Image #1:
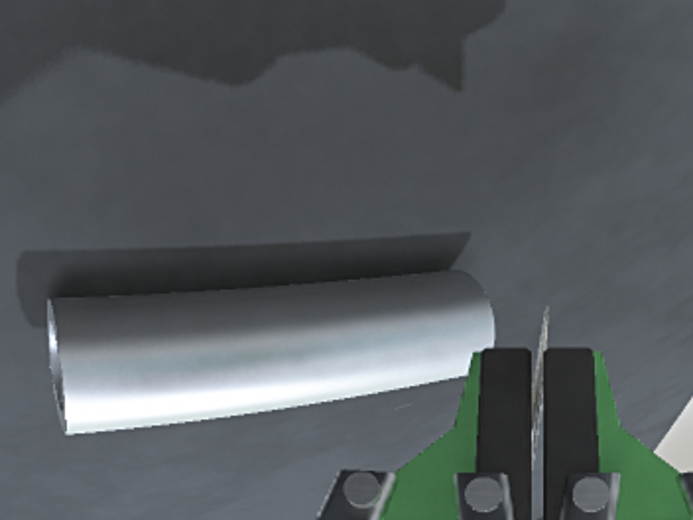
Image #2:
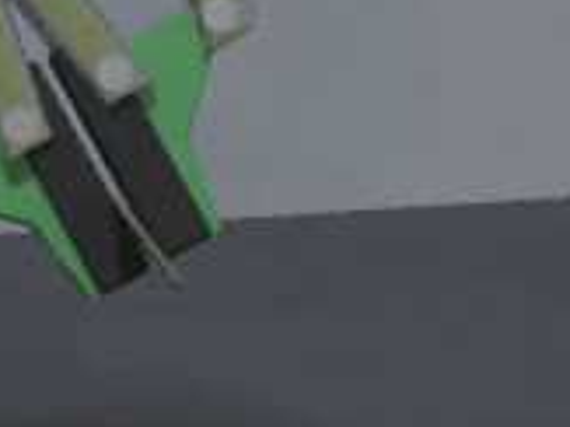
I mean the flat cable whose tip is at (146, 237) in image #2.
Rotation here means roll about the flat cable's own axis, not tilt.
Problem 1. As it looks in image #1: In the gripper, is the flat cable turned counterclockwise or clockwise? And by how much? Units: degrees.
clockwise, 8°
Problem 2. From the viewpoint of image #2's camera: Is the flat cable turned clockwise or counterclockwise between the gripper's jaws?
counterclockwise
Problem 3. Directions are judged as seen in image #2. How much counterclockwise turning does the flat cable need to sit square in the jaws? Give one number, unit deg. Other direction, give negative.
-8
